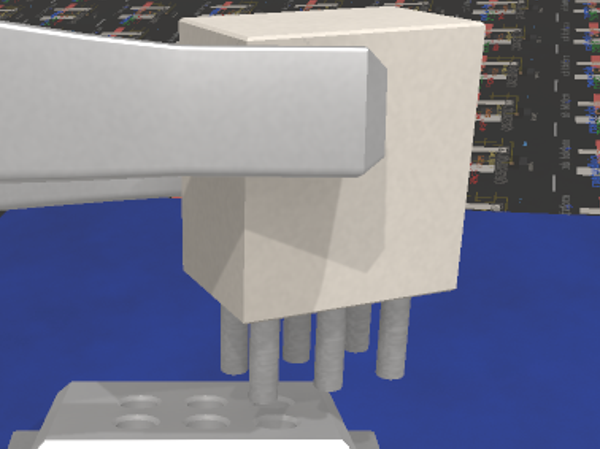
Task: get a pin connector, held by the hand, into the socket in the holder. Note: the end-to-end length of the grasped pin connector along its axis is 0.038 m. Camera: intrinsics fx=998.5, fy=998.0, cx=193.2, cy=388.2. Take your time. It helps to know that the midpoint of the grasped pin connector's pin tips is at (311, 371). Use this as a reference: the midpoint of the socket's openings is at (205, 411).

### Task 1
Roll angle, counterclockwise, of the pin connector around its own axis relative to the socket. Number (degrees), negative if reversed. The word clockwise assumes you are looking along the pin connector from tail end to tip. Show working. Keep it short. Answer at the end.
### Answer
Across its tip, its midline runs from (239, 384) to (379, 358)
Matched to the socket, that would run from (233, 372) to (390, 370)
So it's rolled about 21° counterclockwise
Answer: 21
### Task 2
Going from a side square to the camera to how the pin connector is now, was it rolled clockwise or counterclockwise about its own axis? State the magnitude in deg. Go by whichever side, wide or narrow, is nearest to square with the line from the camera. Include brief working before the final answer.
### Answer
Across its tip, its midline runs from (239, 384) to (379, 358)
Square to the camera, that would run from (233, 367) to (391, 374)
So it's rolled about 28° counterclockwise
Answer: counterclockwise, 28°
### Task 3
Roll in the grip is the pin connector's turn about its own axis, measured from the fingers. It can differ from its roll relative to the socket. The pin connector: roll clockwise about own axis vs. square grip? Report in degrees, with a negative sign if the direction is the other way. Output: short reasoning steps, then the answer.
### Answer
Across its tip, its midline runs from (239, 384) to (379, 358)
Square in the fingers, that would run from (233, 372) to (390, 370)
So it's rolled about 21° counterclockwise
Answer: -21
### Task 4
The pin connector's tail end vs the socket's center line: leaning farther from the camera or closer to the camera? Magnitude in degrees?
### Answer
closer, 11°
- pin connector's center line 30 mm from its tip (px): (323, 107)
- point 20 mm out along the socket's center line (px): (206, 240)
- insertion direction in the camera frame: [0.00, 0.96, 0.27]
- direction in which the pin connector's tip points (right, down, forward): [0.01, 0.89, 0.45]
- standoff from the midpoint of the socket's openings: 4.9 mm
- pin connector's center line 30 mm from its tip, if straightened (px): (320, 102)
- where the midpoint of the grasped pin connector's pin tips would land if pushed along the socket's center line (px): (310, 411)
